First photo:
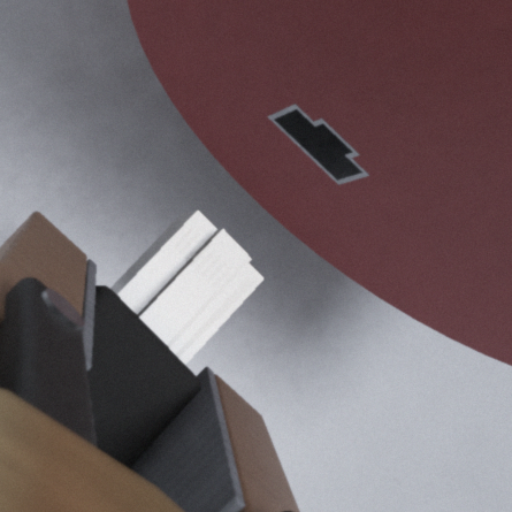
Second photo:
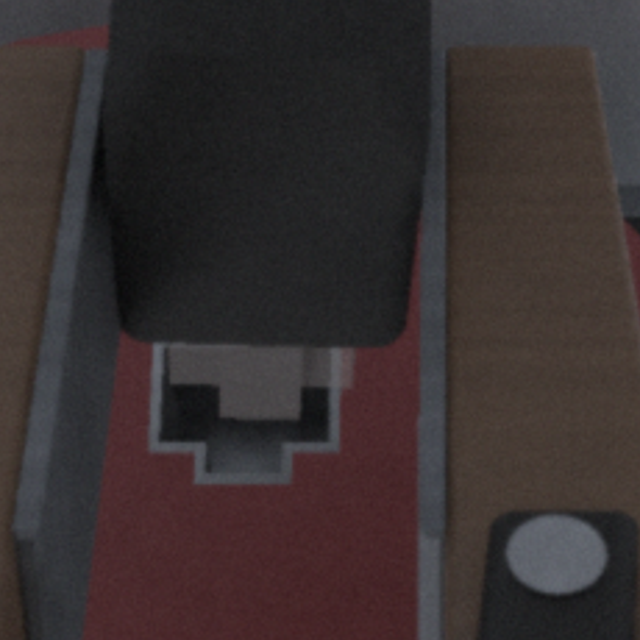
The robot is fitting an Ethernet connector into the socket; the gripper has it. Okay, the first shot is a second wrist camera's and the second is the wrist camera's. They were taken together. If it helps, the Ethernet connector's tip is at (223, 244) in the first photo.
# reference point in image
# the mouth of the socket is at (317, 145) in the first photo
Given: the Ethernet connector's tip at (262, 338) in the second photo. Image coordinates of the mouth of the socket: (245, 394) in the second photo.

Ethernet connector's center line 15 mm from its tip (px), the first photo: (140, 332)
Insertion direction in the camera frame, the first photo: [0.62, -0.72, 0.33]
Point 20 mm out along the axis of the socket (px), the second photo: (227, 299)
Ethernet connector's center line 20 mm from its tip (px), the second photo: (266, 201)
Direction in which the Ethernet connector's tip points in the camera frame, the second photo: [-0.06, 0.57, 0.82]
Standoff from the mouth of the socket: 1.98 cm
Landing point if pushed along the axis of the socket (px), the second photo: (277, 430)
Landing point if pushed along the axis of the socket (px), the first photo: (314, 129)
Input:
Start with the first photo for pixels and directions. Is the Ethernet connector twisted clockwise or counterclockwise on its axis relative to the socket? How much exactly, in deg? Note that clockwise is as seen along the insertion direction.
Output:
0 degrees
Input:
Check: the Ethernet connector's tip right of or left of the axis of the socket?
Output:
Left
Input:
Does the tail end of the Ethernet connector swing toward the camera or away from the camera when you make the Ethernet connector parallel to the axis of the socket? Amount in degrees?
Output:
4 degrees toward
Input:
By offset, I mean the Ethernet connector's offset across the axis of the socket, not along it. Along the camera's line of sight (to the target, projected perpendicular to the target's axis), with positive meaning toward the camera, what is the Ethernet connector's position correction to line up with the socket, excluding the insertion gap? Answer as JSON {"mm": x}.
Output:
{"mm": -3.1}
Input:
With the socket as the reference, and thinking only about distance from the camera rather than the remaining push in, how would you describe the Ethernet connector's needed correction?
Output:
Further from the camera
